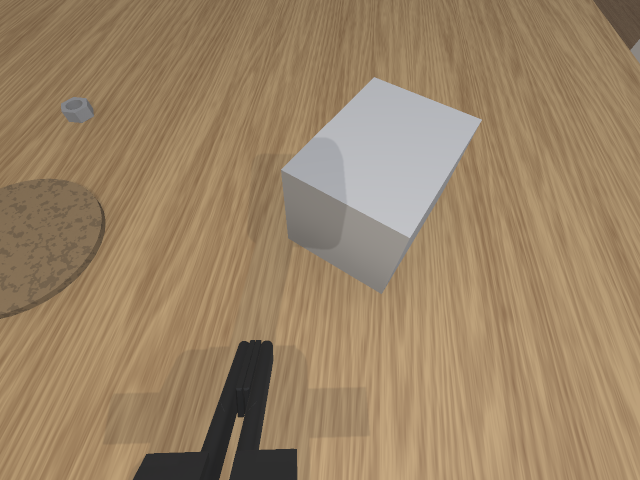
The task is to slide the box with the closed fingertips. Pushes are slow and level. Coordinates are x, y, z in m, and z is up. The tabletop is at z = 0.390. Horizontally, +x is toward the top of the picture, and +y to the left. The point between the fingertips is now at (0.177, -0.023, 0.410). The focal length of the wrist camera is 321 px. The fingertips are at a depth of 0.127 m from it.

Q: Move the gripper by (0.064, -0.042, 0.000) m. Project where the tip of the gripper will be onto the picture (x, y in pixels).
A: (352, 221)

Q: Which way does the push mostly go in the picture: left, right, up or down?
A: up

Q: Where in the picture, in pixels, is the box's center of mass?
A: (377, 183)

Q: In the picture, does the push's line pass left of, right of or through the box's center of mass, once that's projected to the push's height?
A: Through it

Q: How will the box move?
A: It slides along with almost no turn.
